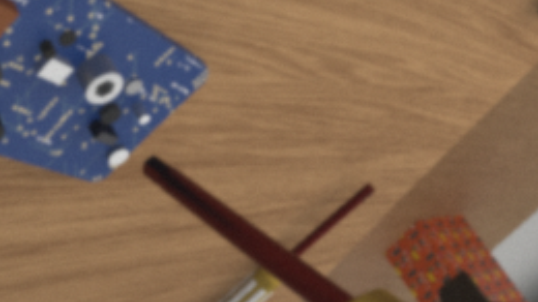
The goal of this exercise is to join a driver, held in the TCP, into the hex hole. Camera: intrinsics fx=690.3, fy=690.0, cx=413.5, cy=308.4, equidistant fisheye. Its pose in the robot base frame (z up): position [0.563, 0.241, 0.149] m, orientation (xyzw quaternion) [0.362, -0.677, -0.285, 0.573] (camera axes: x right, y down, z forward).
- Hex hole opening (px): [104, 88]
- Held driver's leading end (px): [151, 165]
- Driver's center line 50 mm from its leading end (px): [261, 248]
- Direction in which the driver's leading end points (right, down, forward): [-0.73, -0.50, 0.47]
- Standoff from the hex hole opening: 32 mm
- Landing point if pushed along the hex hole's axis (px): [107, 86]

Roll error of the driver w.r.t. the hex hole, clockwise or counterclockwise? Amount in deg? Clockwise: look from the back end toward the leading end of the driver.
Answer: Can't tell exactly from this view: somewhere between 18 deg clockwise and 16 deg counterclockwise. I'd look again from closer, or from another side.

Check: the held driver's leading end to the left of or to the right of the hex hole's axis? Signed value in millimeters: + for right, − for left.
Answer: +1

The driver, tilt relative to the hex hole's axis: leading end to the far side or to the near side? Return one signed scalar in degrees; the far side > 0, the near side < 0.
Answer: +23

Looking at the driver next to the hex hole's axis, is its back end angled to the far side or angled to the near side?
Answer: Near side

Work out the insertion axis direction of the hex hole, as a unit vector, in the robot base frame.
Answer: [0.00, 0.00, -1.00]

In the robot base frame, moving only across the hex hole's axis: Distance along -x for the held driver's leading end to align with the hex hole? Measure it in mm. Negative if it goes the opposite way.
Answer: 0

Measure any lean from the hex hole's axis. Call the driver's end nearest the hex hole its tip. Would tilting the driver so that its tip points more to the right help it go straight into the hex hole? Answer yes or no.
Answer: yes

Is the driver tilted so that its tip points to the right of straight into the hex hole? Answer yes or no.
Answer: no

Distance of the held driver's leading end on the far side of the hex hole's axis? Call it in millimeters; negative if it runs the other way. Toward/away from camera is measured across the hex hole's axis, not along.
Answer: 0
